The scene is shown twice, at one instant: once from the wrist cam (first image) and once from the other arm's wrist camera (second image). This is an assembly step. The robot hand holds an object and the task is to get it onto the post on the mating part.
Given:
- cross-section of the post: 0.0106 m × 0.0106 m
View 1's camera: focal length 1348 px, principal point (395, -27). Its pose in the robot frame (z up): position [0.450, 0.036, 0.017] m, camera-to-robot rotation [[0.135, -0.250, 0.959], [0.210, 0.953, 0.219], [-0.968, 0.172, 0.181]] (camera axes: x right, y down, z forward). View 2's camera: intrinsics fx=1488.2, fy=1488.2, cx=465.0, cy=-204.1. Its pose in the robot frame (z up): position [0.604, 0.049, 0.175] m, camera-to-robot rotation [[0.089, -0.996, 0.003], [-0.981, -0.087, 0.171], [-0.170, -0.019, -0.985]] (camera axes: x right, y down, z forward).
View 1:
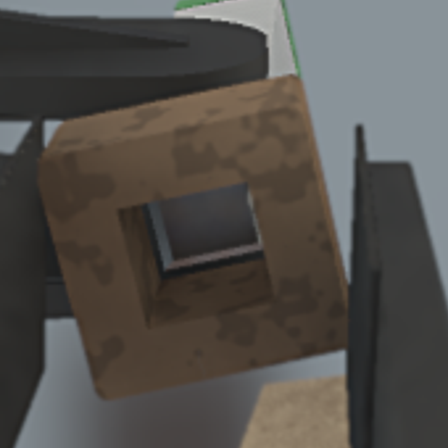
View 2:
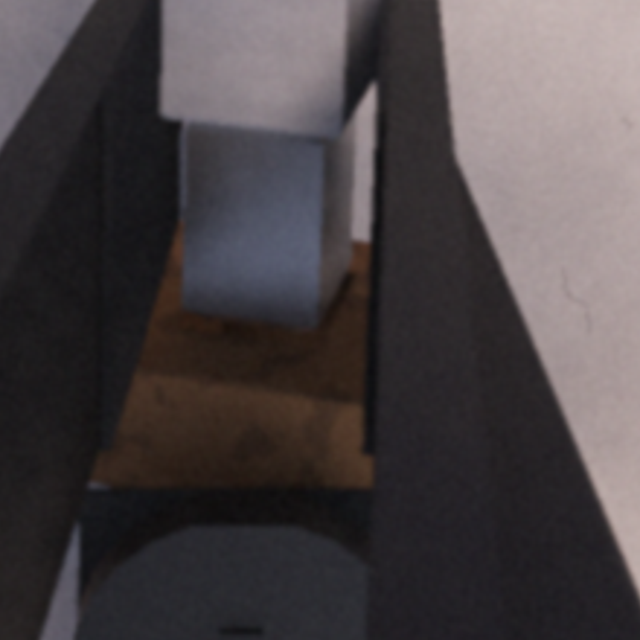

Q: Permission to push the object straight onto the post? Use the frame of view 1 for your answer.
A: Yes. It's lined up and straight, so guide it straight on.
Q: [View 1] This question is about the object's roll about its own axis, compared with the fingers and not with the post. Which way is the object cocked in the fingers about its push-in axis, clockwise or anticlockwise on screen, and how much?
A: anticlockwise, 14°
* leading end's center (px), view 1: (205, 212)
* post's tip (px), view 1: (206, 212)
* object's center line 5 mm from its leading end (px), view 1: (201, 233)
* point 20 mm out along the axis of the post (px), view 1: (187, 308)
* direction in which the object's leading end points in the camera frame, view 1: [-0.06, -0.21, 0.98]
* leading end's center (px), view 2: (269, 299)
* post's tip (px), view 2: (269, 297)
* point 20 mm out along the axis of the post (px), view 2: (262, 520)
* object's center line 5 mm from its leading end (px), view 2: (267, 356)
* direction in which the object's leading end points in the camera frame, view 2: [0.05, -0.98, -0.19]
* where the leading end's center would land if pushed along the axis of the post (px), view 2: (269, 297)
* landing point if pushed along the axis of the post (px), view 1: (206, 211)
